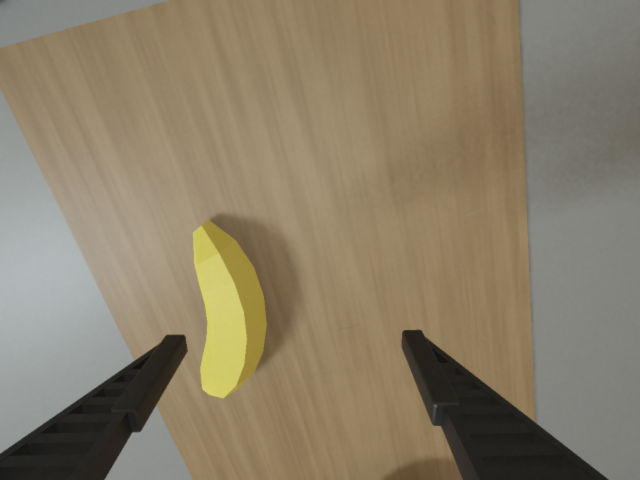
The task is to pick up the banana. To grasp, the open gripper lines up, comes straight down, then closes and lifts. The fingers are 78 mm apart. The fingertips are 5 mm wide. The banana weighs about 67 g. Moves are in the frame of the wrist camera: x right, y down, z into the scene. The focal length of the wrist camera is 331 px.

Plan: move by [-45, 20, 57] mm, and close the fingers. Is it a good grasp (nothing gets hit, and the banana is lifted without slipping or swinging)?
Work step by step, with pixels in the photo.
Open fingertips: [145, 347] and [291, 344]
Their height above the table: 35 mm
Way in: clear.
Between the pads: nothing. They close 5 mm short of it.
Answer: No

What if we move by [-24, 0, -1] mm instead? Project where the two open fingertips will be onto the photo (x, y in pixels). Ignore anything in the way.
[118, 344] and [335, 339]

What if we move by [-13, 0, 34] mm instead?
[189, 320] and [356, 316]

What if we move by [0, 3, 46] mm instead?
[224, 320] and [378, 317]

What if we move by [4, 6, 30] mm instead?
[223, 335] and [394, 332]
